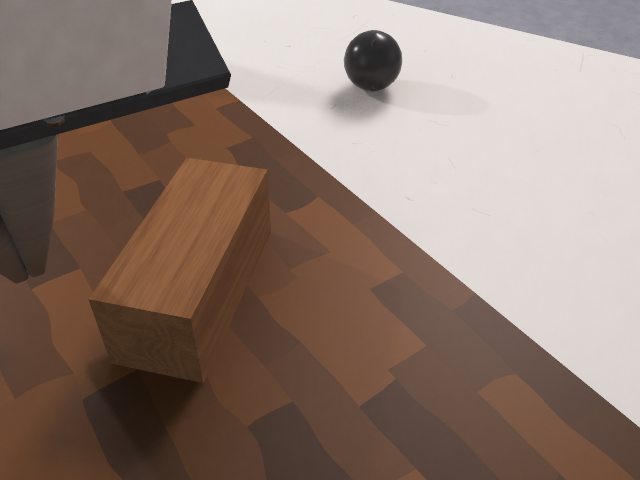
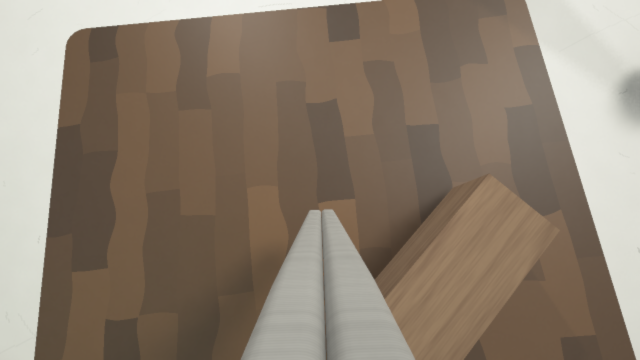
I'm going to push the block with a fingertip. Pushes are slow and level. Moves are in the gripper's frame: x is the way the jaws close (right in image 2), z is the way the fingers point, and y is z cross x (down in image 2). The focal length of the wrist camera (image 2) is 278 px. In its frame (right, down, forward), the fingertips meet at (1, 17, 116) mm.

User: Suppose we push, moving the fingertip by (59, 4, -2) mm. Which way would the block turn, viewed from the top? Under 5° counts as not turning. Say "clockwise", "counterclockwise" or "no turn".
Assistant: clockwise
